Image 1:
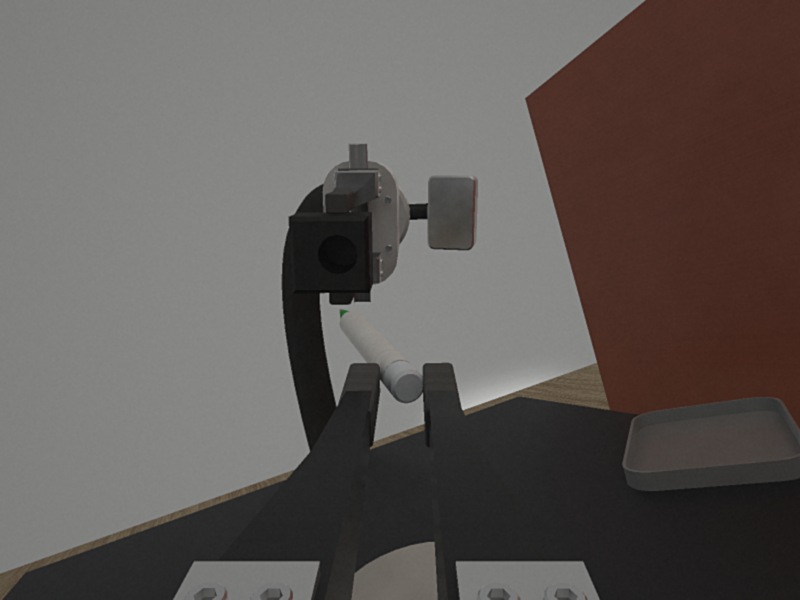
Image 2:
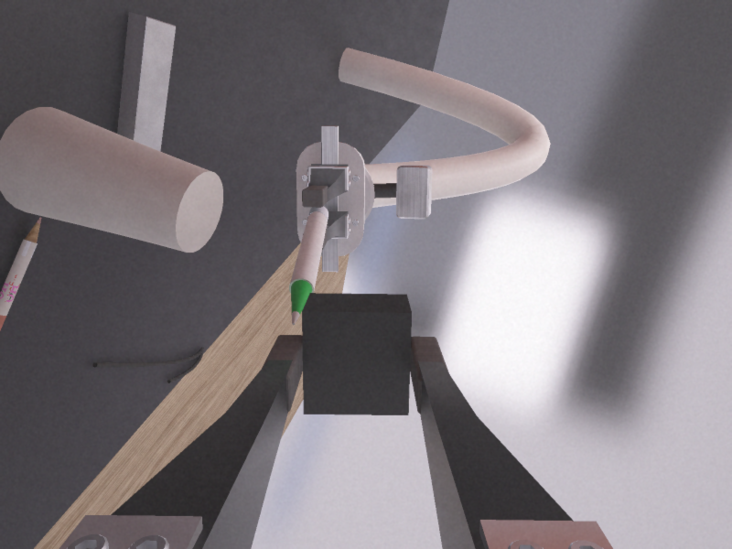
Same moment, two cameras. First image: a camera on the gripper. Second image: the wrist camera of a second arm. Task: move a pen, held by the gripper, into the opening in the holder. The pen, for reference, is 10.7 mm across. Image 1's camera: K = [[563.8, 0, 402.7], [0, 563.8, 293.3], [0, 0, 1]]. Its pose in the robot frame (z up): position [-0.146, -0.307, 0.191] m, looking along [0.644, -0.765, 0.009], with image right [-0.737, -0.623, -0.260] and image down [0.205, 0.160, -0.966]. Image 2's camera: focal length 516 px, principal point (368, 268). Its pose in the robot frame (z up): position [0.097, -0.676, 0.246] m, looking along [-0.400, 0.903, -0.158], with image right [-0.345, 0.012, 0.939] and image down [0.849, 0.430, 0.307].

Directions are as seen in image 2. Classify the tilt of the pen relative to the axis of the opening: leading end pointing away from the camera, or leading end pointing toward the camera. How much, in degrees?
18° away
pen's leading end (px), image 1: (340, 309)
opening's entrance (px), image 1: (337, 254)
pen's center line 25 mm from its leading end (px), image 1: (352, 323)
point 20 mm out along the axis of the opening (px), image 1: (331, 261)
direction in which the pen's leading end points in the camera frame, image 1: [-0.30, -0.20, 0.93]
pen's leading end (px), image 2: (293, 324)
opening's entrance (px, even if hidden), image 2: (359, 328)
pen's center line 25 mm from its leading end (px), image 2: (301, 288)
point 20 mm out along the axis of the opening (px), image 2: (360, 313)
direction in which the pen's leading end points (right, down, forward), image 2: [-0.01, 0.51, -0.86]
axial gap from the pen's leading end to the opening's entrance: 2 mm
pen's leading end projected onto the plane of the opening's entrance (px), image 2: (292, 326)
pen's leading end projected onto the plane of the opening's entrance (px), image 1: (341, 308)
